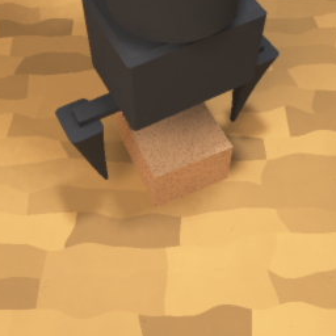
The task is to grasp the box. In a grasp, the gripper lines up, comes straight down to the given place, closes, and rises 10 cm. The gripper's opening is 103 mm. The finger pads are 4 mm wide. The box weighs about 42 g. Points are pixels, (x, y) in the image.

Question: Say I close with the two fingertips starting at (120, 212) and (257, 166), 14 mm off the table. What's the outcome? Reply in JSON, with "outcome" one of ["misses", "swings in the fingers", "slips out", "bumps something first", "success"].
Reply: {"outcome": "slips out"}
